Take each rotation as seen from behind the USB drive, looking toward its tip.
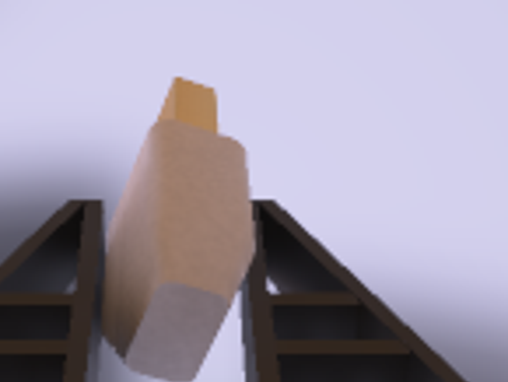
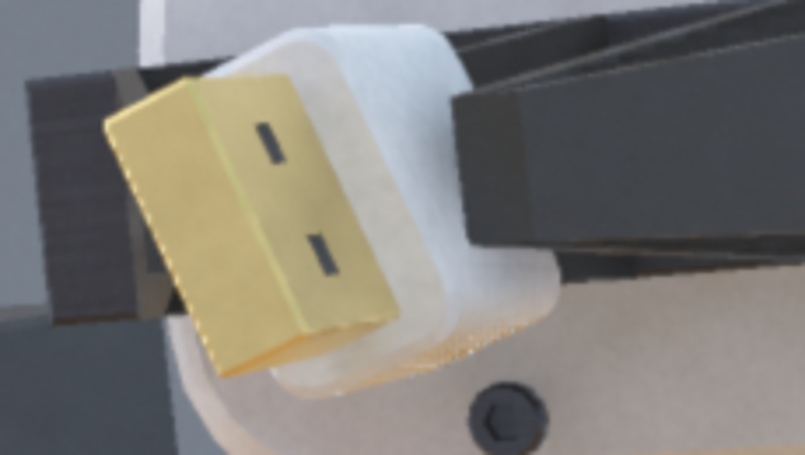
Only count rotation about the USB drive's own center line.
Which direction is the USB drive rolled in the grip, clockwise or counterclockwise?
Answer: clockwise
